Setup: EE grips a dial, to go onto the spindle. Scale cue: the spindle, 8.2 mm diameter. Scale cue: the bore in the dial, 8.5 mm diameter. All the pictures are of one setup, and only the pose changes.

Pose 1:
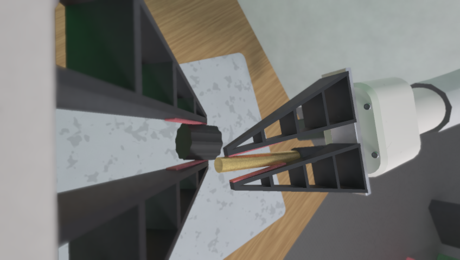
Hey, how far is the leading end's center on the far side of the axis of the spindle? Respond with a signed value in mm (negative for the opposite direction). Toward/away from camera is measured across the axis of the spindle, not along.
0
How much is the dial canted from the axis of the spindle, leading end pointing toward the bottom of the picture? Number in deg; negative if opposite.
4
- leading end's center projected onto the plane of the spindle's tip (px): [216, 142]

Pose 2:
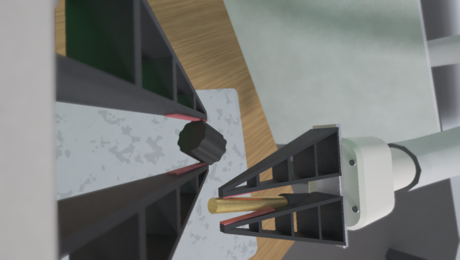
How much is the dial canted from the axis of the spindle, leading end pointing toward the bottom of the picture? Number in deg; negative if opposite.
15
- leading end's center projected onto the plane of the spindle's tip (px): [218, 149]

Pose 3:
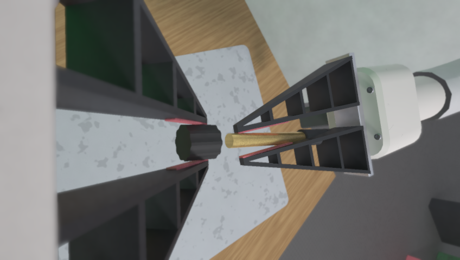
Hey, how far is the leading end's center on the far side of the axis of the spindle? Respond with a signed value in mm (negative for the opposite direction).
0
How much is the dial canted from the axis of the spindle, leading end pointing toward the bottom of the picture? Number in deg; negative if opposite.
0
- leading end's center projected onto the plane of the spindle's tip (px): [229, 140]
